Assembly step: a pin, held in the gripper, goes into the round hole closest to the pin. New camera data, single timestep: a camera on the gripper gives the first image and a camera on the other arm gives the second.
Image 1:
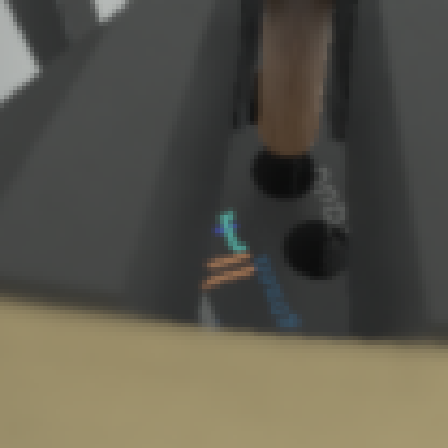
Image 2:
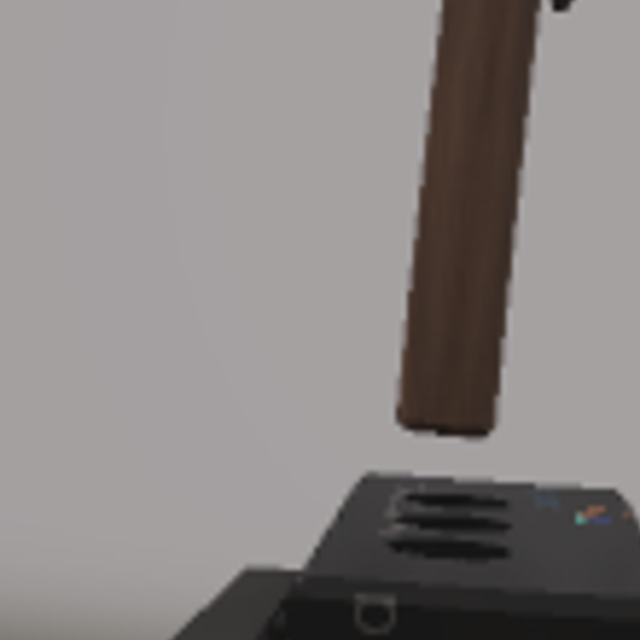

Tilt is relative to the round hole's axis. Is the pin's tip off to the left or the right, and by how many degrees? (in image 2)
The left, 2°

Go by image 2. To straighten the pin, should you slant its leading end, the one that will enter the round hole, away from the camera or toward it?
away

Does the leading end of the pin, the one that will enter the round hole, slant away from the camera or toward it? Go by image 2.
toward

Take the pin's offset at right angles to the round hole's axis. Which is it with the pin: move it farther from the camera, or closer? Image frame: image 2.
Move it farther from the camera, 2.2 mm.

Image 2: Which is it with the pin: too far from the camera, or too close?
Too close to the camera, 2.2 mm.

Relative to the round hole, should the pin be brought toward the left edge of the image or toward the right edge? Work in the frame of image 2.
It should be brought toward the right edge.
